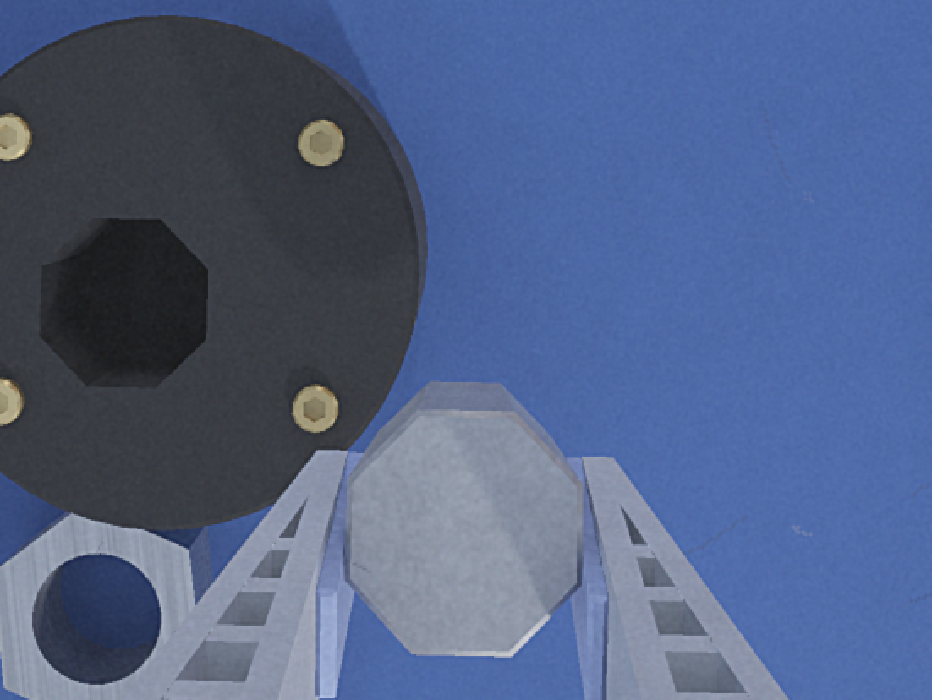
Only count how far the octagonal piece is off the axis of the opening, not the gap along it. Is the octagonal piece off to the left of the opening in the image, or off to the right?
It's off to the right.

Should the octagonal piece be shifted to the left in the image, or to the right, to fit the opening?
It should be shifted to the left.

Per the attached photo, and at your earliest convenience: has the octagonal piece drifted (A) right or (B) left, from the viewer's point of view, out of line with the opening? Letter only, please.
A

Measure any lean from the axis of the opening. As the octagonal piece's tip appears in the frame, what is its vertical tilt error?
Tip tilted down

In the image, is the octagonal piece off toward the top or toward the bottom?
Bottom

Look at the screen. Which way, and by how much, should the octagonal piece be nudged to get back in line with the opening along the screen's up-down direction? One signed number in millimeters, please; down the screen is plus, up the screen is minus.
-19.5 mm

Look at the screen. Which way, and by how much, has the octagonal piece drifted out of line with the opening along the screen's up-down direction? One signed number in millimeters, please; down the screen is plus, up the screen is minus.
+19.5 mm
